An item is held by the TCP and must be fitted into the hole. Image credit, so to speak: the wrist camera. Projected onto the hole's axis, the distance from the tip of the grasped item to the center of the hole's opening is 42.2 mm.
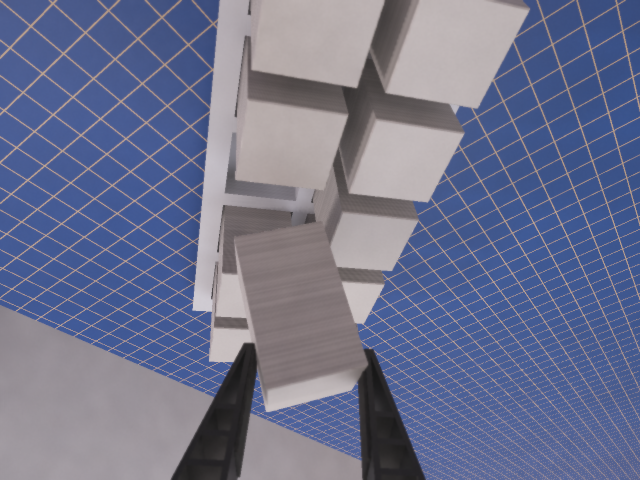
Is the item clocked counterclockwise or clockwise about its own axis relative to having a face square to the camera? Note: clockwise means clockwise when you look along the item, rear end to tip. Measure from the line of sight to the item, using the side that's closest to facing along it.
Clockwise

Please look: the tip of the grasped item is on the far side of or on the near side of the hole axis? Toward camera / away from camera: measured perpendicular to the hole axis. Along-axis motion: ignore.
Far side

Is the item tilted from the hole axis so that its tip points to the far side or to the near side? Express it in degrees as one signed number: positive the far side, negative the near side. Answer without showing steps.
-13

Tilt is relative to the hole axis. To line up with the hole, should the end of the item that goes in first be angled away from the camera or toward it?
away

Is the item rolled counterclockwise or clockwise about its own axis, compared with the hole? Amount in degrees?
Counterclockwise, 10°

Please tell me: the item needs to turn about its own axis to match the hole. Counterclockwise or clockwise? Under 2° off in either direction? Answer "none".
Clockwise

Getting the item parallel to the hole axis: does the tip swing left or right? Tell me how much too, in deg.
Right, 10°
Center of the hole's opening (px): (266, 169)
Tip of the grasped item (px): (277, 250)
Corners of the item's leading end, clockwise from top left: (233, 236), (321, 220), (313, 261), (237, 276)
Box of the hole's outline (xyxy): [224, 132, 311, 201]
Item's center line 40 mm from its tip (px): (307, 365)
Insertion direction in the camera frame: [-0.10, -0.73, 0.68]
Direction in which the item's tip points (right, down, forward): [-0.26, -0.84, 0.47]
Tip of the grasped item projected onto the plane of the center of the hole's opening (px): (272, 170)
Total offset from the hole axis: 2.6 mm
